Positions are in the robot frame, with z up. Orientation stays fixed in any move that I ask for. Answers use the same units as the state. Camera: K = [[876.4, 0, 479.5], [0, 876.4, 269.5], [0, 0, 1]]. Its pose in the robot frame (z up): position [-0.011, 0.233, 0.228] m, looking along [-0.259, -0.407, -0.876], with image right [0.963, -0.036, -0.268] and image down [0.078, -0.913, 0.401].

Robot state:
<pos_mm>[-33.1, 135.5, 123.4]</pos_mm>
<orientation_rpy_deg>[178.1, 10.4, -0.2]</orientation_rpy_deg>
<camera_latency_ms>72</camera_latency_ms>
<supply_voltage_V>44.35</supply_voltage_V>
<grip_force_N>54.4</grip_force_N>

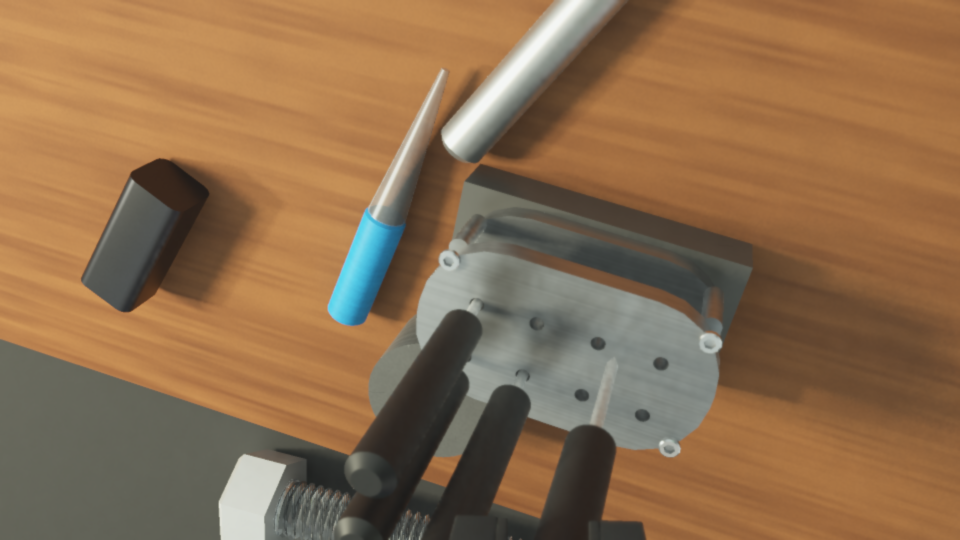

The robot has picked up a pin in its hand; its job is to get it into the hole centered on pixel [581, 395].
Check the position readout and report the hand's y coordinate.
135.5
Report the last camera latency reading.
72 ms
